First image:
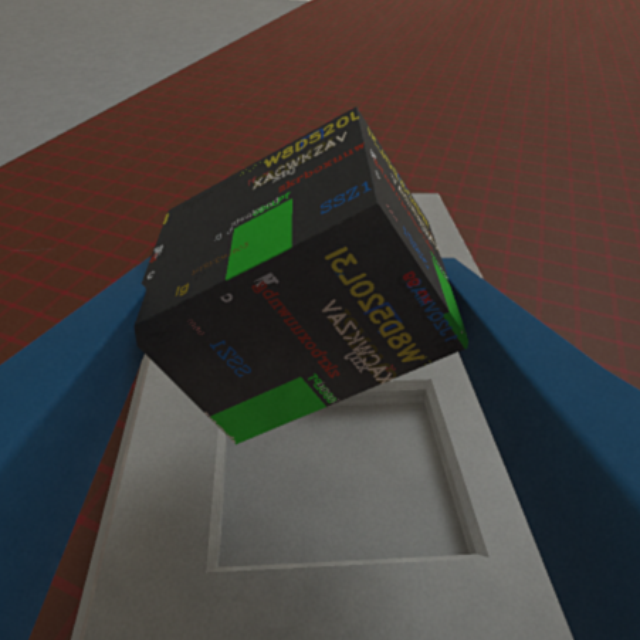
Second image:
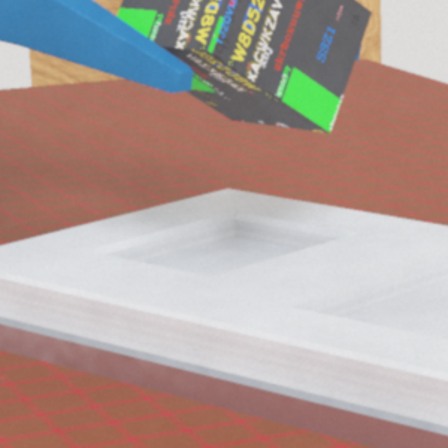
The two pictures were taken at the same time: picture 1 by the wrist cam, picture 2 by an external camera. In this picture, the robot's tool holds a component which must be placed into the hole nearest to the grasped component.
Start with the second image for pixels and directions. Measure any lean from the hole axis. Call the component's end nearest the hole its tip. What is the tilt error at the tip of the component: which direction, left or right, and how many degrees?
Left, 21°
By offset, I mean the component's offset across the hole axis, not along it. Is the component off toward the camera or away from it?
toward
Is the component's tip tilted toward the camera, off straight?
Yes.
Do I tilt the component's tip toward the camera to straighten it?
No.
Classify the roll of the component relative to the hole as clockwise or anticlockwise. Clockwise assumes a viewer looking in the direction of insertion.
clockwise
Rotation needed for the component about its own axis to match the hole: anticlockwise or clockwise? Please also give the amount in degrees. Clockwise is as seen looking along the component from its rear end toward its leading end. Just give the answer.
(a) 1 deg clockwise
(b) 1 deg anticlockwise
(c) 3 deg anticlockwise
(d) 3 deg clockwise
c
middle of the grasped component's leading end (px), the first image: [341, 323]
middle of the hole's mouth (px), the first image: [336, 460]
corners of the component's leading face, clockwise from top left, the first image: [250, 308], [429, 222], [472, 346], [236, 445]
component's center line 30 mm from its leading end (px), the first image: [271, 234]
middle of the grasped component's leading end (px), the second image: [220, 88]
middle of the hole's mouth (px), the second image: [223, 241]
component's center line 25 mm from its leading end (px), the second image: [249, 7]
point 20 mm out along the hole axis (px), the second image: [220, 174]
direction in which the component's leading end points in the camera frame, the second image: [-0.32, 0.94, -0.06]
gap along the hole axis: 45 mm
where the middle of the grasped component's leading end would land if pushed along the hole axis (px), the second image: [226, 242]
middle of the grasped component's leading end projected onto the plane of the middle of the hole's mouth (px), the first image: [336, 454]
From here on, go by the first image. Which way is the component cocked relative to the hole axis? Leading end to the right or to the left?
right
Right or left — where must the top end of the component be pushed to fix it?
It must be pushed to the right.
